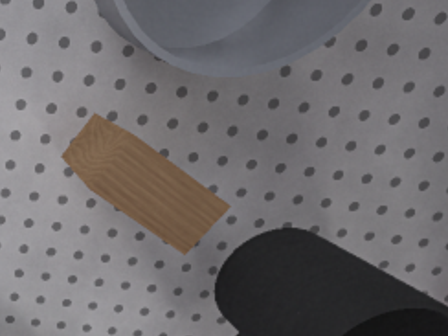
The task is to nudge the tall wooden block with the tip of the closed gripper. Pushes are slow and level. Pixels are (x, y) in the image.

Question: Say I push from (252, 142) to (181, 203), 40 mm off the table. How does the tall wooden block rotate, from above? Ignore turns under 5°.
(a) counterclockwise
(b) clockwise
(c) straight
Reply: b
